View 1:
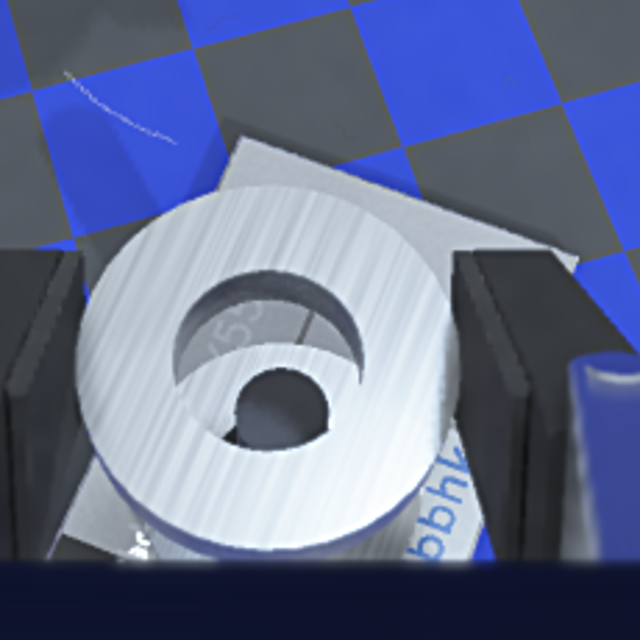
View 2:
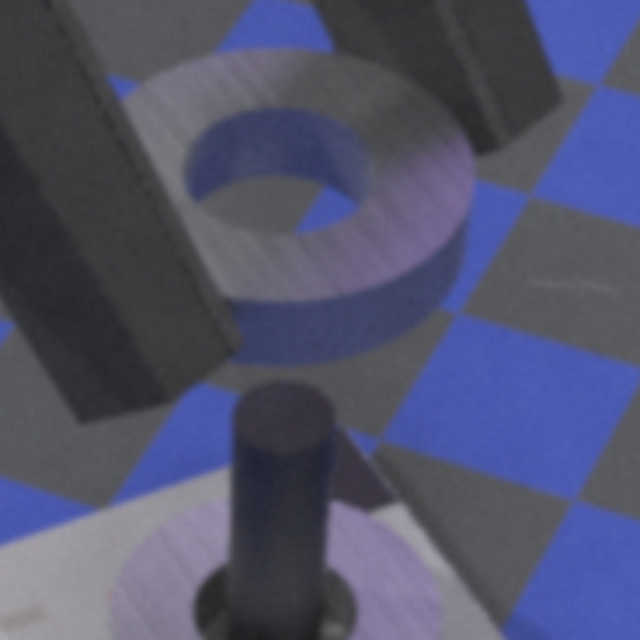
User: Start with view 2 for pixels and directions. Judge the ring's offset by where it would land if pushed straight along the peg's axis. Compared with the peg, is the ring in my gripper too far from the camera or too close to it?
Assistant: It's too far from the camera.
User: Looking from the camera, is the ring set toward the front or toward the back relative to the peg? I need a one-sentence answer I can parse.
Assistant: It is set toward the back.
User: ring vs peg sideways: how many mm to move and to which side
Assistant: 1.4 mm, right
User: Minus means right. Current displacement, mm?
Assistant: 1.4 mm
